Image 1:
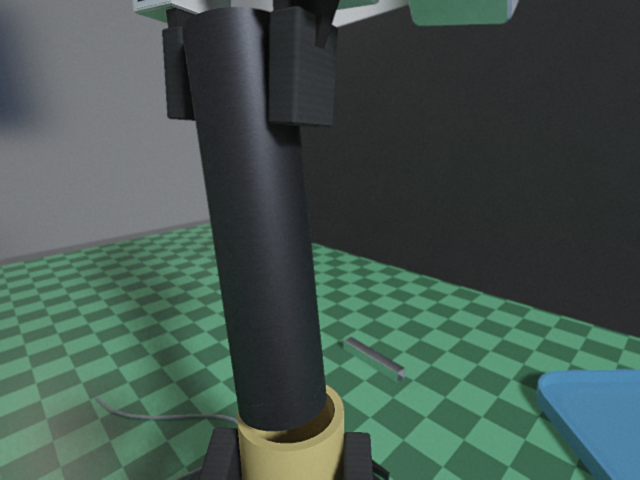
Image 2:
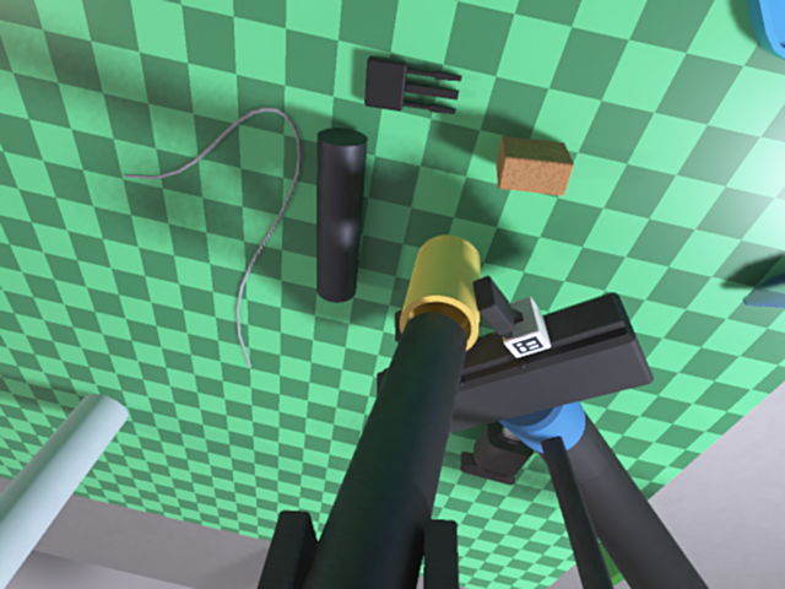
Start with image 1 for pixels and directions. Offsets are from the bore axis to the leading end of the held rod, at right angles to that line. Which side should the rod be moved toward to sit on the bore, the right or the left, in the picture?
right
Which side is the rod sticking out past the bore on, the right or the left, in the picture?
left
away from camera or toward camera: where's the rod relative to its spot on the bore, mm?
toward camera, 1.1 mm
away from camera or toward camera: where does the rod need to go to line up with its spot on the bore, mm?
away from camera, 1.1 mm
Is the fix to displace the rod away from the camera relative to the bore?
Yes
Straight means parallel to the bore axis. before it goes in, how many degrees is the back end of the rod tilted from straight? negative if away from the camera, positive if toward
-4°
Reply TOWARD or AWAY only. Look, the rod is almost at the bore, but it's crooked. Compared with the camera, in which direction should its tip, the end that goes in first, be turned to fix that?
AWAY
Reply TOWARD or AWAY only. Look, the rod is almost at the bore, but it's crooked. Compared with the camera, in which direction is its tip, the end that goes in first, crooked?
TOWARD
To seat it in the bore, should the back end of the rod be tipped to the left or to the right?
right
